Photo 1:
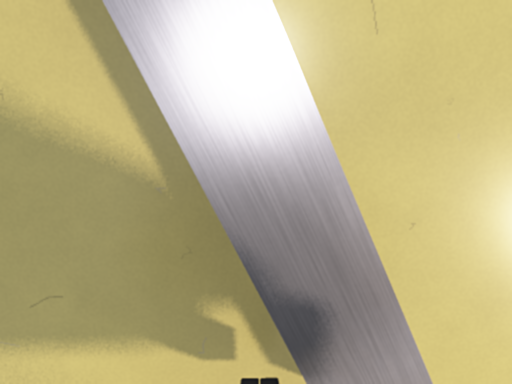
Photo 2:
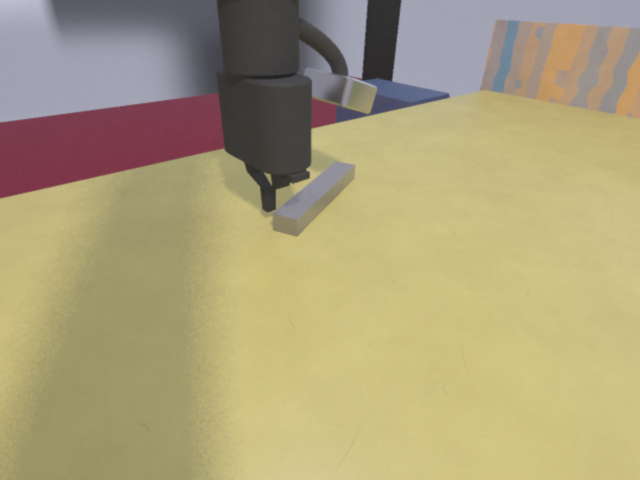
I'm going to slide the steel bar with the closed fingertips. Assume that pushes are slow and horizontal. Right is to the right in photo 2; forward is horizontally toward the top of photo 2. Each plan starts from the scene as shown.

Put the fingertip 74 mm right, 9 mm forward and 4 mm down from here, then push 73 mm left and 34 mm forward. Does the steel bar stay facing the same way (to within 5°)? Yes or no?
No

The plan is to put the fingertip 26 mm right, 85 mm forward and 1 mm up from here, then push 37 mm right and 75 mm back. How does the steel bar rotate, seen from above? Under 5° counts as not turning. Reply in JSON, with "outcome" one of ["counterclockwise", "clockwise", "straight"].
{"outcome": "clockwise"}

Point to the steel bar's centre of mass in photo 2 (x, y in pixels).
[319, 193]

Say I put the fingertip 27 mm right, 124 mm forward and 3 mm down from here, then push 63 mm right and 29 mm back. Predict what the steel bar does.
It slides, and turns clockwise by about 20° (seen from above).

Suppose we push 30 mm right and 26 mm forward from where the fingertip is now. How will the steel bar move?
It slides, and turns counterclockwise by about 10° (seen from above).

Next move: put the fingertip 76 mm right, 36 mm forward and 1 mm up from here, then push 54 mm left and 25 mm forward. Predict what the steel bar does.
It slides, and turns counterclockwise by about 35° (seen from above).

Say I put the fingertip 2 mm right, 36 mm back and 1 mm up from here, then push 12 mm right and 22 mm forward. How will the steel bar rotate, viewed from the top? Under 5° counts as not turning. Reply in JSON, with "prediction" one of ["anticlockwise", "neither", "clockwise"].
{"prediction": "neither"}

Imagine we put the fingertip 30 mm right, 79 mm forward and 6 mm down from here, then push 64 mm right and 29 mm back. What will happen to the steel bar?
It slides, and turns clockwise by about 40° (seen from above).

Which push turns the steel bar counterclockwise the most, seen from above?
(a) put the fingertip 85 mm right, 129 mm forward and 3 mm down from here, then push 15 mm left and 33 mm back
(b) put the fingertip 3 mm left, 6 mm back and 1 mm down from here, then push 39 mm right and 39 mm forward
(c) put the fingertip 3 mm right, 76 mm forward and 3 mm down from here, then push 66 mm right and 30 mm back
(b)

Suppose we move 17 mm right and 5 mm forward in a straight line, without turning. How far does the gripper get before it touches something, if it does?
About 9 mm

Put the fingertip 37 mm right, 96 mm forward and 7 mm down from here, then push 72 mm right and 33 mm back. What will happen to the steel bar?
It slides, and turns clockwise by about 40° (seen from above).

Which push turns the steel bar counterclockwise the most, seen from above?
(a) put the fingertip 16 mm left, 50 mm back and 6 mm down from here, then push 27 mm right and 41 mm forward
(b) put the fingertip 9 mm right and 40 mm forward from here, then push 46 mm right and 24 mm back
(b)
